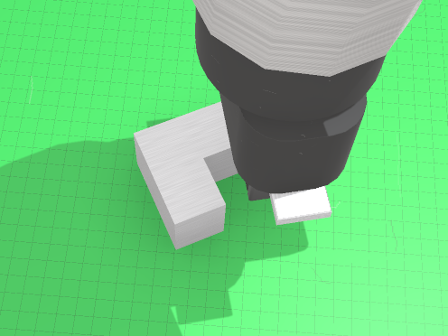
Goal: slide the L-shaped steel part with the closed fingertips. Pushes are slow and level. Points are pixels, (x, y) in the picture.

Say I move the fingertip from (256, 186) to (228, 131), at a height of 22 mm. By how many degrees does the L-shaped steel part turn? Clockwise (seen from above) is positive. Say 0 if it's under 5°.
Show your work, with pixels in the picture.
In the picture, it goes mostly up.
The center of mass is at (208, 159). Projected to the push's height, it's at (208, 154).
The push's line passes right of the center of mass.
Pushing up, right of the center of mass, turns it counterclockwise.
Answer: -28
